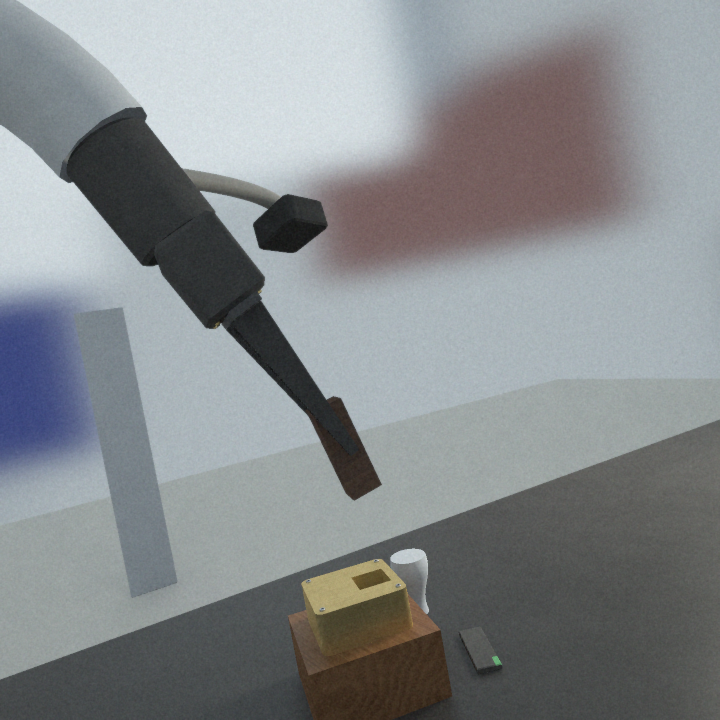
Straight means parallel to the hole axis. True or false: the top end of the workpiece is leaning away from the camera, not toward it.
False
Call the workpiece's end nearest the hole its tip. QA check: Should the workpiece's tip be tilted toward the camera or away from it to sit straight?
The tip should be tilted 4° toward the camera.
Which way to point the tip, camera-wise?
Toward the camera.
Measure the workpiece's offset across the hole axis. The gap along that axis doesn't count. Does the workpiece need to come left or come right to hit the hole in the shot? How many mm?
Left, 6.6 mm
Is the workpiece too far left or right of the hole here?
right
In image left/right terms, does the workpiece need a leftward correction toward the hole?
Yes
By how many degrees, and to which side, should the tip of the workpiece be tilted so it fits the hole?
15° to the left
